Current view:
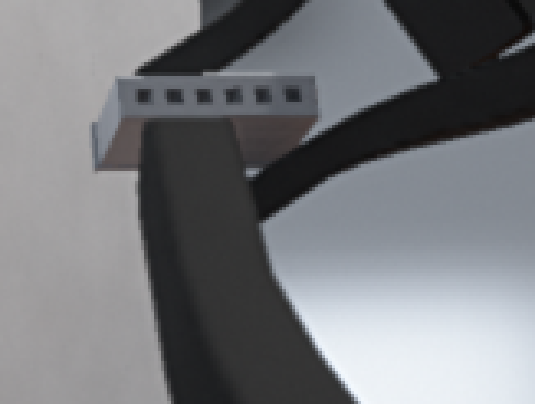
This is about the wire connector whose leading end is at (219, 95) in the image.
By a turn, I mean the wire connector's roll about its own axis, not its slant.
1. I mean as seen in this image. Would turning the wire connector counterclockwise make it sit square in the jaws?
Yes
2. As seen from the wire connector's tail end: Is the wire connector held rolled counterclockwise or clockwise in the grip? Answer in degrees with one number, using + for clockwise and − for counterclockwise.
-32
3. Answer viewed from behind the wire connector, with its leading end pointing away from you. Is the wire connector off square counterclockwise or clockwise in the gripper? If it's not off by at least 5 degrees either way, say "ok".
Counterclockwise
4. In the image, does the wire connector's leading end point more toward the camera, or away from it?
Toward
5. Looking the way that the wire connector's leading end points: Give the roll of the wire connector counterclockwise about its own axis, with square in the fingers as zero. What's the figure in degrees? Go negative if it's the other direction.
+32
